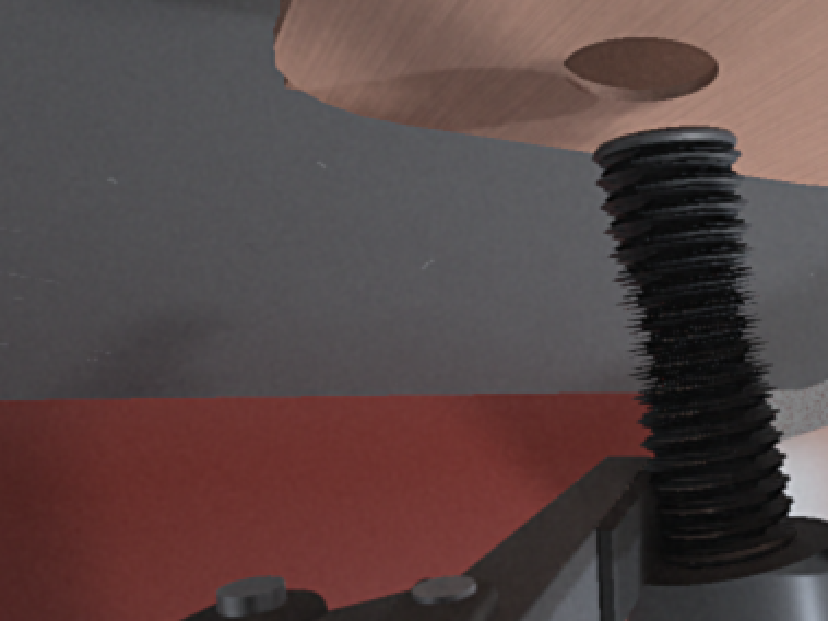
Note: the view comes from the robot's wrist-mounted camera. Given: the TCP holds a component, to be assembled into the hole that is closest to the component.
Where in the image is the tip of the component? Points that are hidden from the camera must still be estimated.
(665, 143)

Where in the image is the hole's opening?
(641, 72)

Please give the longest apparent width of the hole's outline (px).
157

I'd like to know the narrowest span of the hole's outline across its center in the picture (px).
65

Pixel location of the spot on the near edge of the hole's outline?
(638, 36)

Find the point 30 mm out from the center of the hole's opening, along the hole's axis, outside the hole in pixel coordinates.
(659, 298)

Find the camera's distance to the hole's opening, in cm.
12.1 cm

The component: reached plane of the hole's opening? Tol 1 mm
No

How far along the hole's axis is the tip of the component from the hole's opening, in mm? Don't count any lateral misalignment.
9.1 mm

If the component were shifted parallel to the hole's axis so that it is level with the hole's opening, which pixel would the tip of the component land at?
(660, 76)

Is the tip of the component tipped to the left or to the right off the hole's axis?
Left

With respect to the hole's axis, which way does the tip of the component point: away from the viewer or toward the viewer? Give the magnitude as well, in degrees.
7 degrees toward
